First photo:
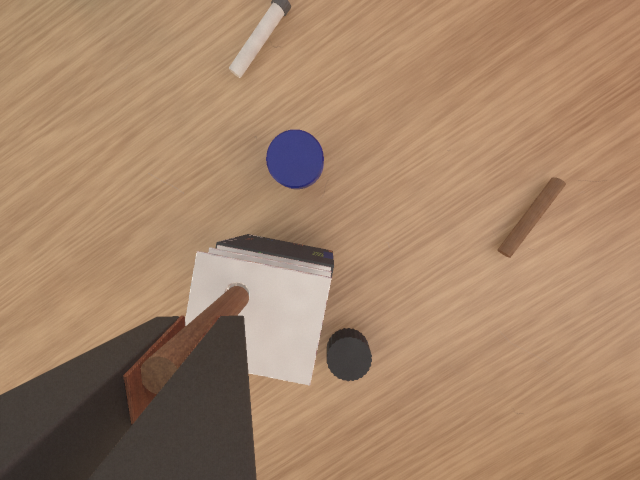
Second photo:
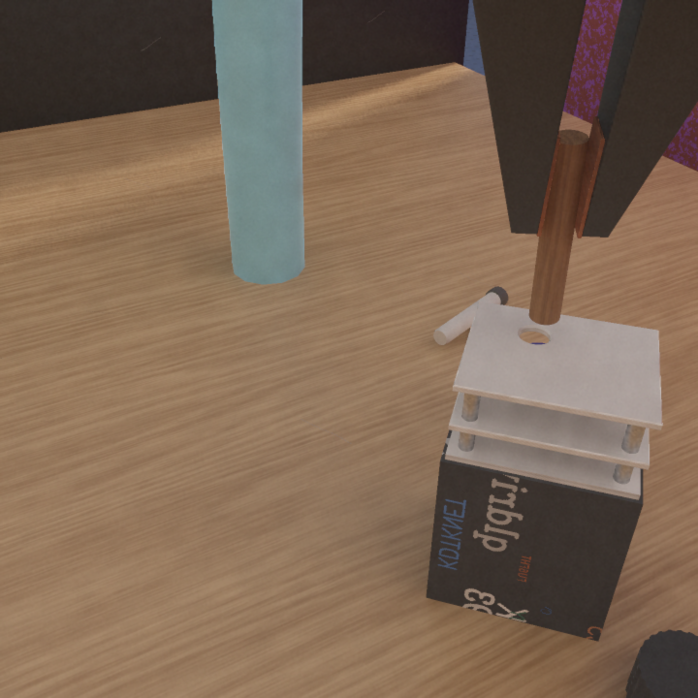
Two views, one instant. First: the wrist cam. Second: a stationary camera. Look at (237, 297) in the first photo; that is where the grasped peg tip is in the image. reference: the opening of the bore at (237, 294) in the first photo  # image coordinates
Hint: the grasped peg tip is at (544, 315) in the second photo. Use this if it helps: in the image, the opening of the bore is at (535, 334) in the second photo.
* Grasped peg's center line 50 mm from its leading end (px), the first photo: (179, 355)
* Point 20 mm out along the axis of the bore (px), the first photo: (222, 307)
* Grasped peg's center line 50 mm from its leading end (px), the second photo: (565, 170)
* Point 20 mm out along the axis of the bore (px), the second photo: (544, 280)
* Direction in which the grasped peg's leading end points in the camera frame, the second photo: [0.04, 0.78, 0.63]
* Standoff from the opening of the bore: 7 mm
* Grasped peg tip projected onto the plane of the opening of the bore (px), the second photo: (541, 334)
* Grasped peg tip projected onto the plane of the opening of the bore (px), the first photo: (241, 293)
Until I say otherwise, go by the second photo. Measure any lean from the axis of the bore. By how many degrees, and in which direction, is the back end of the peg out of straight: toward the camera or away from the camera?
4.2°, toward the camera
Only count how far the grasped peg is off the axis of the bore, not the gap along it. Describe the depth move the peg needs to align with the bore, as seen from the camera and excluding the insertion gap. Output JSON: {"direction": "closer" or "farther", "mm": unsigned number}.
{"direction": "closer", "mm": 1}
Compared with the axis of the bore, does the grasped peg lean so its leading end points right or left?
Right
